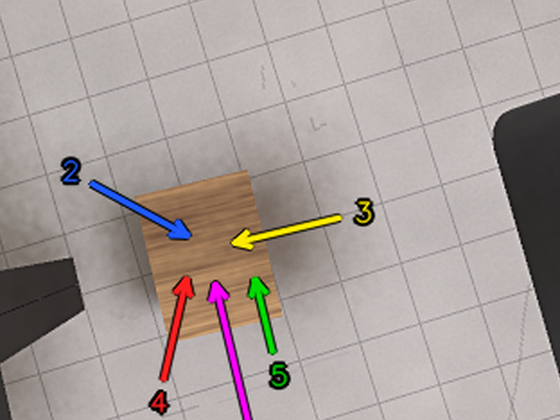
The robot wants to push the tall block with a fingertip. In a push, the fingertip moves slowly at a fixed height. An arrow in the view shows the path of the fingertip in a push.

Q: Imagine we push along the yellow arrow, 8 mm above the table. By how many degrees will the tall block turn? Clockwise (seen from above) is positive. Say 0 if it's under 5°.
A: 0
